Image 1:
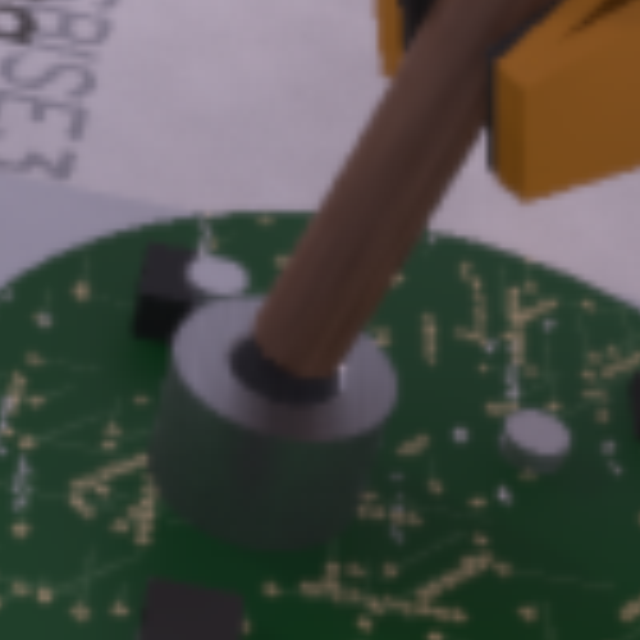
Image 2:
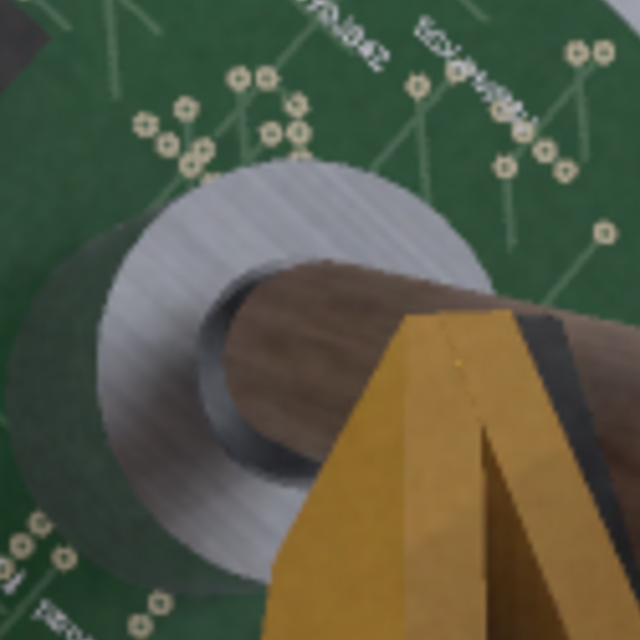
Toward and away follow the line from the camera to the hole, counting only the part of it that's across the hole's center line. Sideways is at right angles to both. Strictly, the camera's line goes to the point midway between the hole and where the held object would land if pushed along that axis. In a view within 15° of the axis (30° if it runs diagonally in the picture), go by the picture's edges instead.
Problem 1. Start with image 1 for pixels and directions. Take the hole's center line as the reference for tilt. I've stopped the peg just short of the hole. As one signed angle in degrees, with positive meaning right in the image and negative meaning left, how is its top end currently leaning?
14°
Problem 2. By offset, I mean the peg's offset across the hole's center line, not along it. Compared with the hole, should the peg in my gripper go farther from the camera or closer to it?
It should go farther from the camera.
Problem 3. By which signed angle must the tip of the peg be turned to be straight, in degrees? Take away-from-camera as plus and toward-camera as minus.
+7°
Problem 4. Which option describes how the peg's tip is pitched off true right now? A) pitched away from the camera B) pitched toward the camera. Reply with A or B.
B
